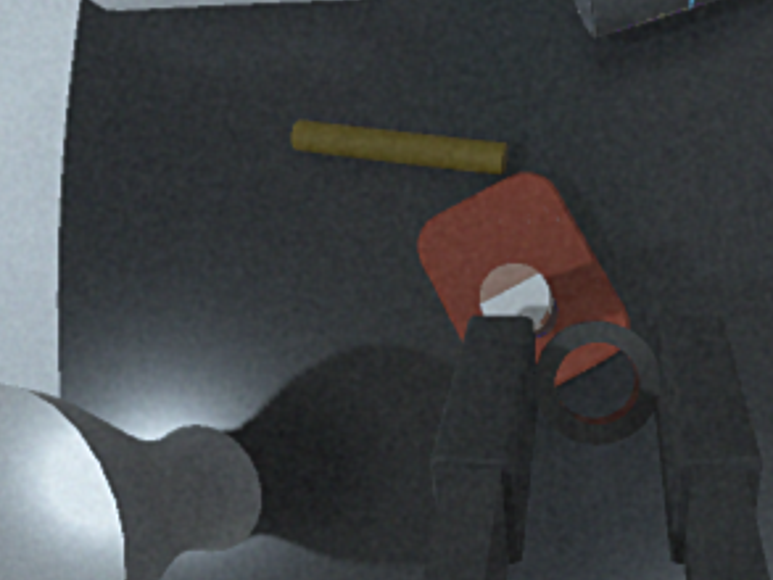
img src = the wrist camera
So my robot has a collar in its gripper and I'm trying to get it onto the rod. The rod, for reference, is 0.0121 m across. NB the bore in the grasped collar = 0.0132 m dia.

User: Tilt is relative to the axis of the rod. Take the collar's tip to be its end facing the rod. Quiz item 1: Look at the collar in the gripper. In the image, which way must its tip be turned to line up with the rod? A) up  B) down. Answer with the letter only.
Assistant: B
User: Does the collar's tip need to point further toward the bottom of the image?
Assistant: Yes
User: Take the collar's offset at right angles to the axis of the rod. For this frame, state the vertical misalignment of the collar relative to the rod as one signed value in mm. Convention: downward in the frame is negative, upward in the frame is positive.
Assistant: -14.0 mm
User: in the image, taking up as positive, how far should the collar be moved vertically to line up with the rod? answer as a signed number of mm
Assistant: +14.0 mm
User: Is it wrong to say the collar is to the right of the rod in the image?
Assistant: No
